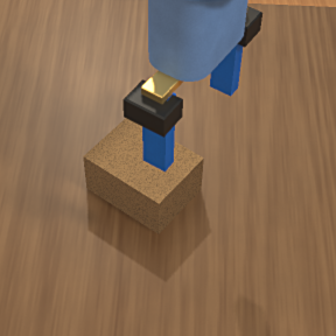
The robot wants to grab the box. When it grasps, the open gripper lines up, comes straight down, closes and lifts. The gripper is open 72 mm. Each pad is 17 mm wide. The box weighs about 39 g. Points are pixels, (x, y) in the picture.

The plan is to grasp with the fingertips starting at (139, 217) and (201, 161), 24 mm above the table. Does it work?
Yes.
